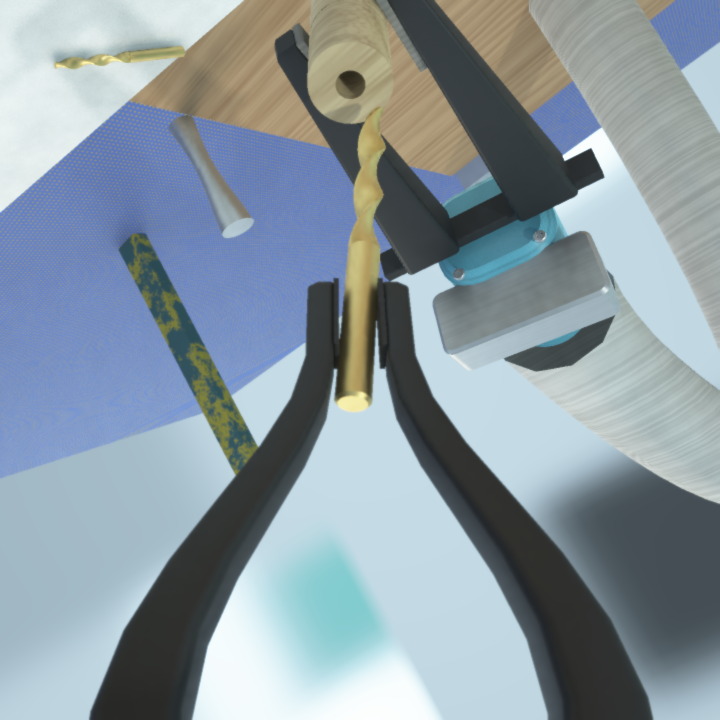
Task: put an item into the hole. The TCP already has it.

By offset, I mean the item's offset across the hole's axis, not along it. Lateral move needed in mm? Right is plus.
-5.1 mm
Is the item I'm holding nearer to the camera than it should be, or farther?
It's farther than it should be.
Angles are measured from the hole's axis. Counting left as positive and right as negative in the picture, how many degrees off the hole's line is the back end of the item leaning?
5°
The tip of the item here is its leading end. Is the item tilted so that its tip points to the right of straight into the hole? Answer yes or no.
yes
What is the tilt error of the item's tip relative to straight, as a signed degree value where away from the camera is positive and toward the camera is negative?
-3°
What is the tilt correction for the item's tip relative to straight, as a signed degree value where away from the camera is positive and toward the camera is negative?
+3°
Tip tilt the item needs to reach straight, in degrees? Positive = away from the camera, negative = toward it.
+3°
